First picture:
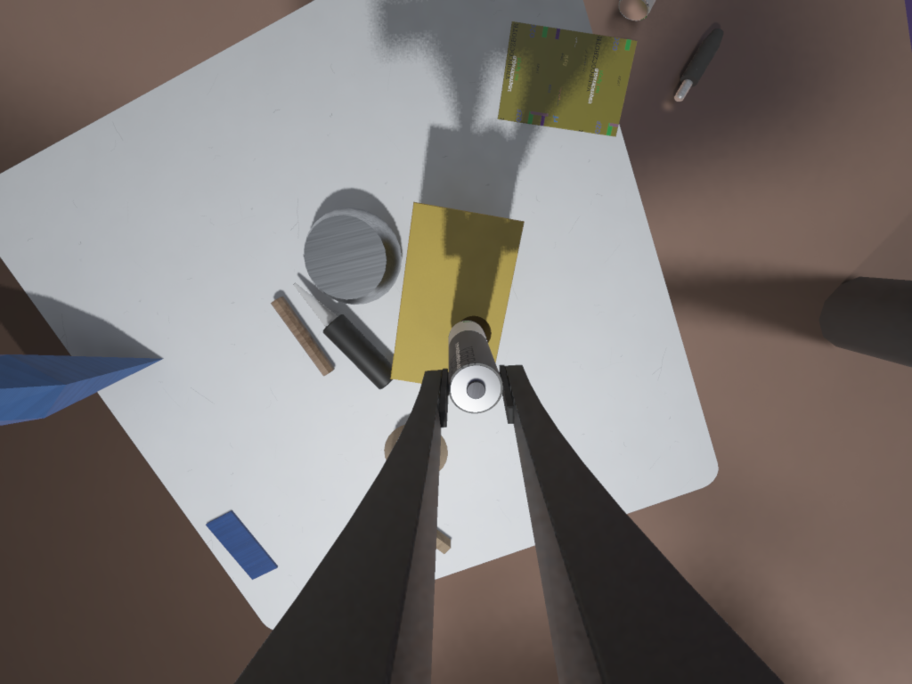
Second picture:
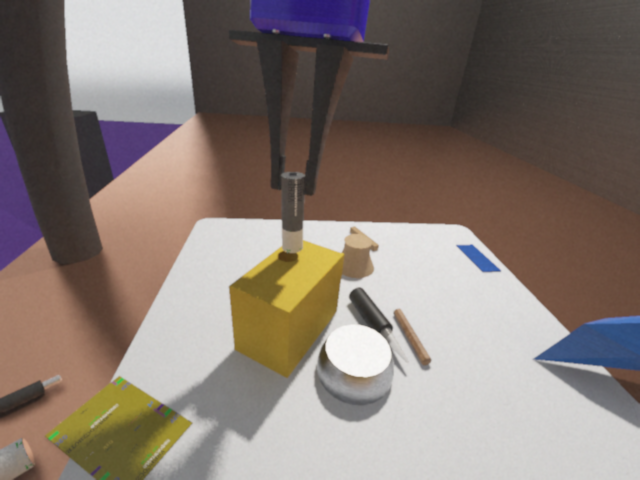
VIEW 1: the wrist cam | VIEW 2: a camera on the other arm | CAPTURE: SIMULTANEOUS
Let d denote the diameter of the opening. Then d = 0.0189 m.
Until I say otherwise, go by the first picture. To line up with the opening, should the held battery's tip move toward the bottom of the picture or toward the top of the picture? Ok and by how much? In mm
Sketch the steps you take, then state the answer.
Tip at (466, 338), opening at (473, 333)
Gap along the axis ≈ 9.2 mm
Pushed straight in, it lands at (466, 334)
Its miss has a component of 0.7 px toward the bottom of the picture
Scale that way ≈ 1.85 px/mm
Offset = 0.7 / 1.85 = 0.4 mm
=> Up, 0.4 mm
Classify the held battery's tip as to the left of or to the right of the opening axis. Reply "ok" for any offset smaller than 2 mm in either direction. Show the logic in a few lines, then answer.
Tip at (466, 338), opening at (473, 333)
Gap along the axis ≈ 9.2 mm
Pushed straight in, it lands at (466, 334)
Its miss has a component of 7.2 px to the left
Scale that way ≈ 1.9 px/mm
Offset = 7.2 / 1.9 = 3.8 mm
=> Left
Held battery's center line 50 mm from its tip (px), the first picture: (472, 373)
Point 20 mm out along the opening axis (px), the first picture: (475, 343)
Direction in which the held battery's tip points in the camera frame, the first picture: [-0.02, -0.27, 0.96]
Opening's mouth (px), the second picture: (288, 255)
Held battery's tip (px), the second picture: (292, 247)
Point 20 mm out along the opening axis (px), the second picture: (288, 236)
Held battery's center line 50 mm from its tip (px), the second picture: (292, 193)
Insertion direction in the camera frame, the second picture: [-0.07, 0.86, 0.50]
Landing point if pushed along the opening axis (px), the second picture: (292, 256)
